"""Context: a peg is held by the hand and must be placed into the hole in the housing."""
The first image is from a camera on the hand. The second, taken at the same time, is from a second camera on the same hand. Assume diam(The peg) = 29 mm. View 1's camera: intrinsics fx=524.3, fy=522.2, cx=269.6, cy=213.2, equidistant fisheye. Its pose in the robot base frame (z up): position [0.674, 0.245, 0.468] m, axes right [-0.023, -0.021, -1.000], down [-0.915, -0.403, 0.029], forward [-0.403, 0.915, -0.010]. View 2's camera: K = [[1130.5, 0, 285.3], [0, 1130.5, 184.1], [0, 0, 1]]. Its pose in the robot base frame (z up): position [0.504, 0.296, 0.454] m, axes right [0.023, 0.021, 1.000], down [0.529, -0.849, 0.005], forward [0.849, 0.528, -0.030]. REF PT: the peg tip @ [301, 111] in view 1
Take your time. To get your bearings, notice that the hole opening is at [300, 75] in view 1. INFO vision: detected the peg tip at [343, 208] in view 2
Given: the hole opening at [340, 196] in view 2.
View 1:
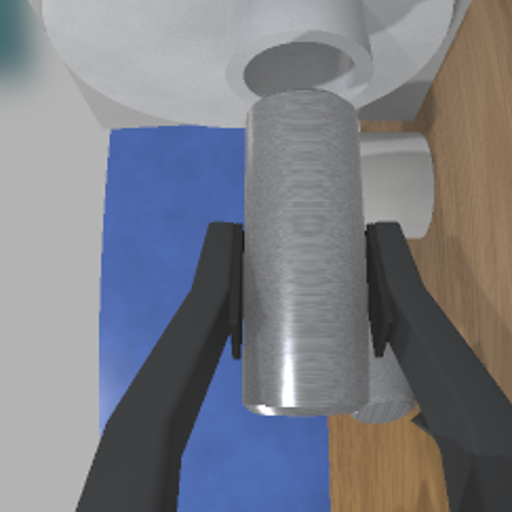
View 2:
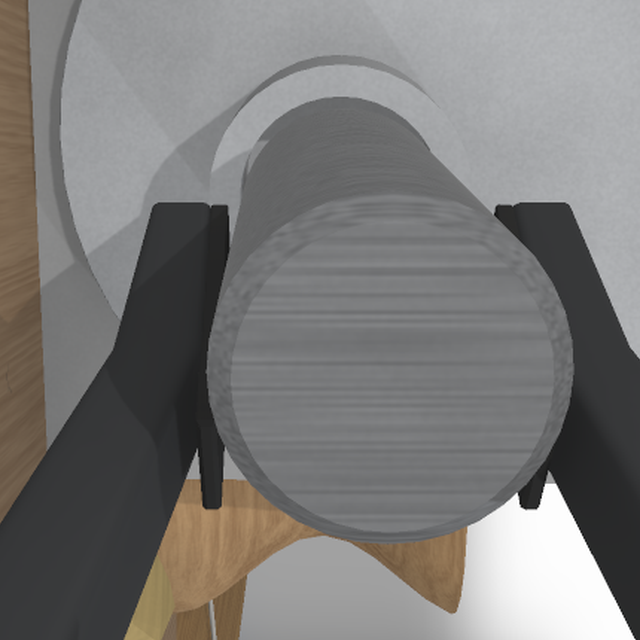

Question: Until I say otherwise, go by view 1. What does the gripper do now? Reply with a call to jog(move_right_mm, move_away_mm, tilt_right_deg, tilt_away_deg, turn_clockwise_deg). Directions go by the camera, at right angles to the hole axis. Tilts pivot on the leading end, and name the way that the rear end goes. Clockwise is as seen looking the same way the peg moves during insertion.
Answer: jog(0.3, -0.5, 2, -2, 0)
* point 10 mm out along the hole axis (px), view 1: [302, 107]
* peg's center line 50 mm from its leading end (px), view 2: [368, 296]
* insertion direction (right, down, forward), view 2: [0.03, -0.19, 0.98]
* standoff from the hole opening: 11 mm
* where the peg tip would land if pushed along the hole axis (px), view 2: [341, 193]
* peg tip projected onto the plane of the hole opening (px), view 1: [299, 76]
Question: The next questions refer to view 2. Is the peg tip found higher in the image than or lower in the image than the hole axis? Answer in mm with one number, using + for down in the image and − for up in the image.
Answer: -1
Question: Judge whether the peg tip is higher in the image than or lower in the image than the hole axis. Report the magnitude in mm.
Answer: higher, 1 mm
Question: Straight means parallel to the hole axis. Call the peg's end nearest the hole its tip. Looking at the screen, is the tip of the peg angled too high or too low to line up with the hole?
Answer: Too low
